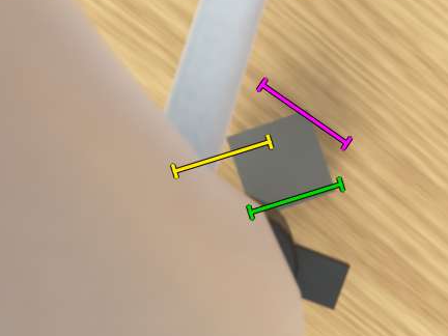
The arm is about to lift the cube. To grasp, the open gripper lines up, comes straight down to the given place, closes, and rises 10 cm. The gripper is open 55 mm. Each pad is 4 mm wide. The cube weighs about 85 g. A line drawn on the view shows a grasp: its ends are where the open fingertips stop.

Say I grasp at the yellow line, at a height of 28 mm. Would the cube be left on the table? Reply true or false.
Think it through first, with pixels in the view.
Open fingertips: (174, 171) and (269, 141)
Way in: a finger hits the cube at (278, 135).
Answer: true
